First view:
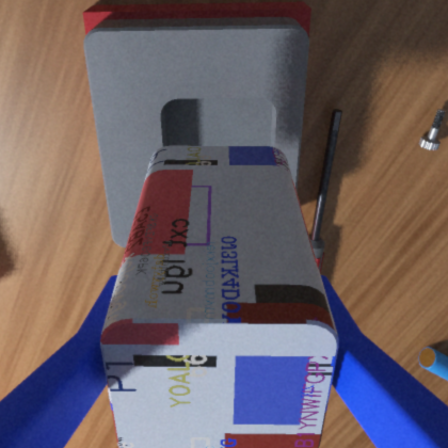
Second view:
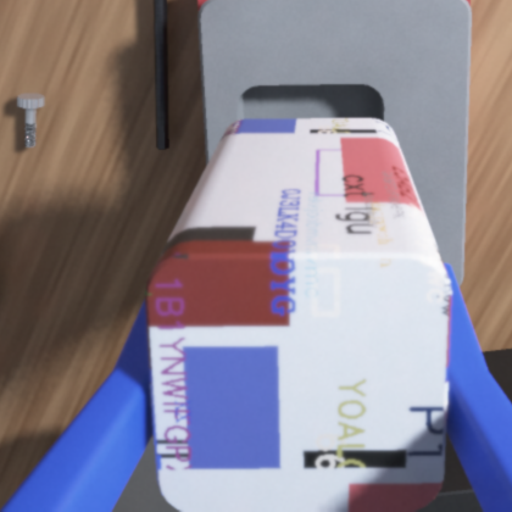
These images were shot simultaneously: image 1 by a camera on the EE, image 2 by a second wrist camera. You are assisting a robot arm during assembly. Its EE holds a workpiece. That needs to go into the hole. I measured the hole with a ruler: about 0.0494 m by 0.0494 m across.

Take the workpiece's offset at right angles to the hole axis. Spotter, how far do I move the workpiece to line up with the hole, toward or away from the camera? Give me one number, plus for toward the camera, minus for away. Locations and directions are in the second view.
-1.1 mm
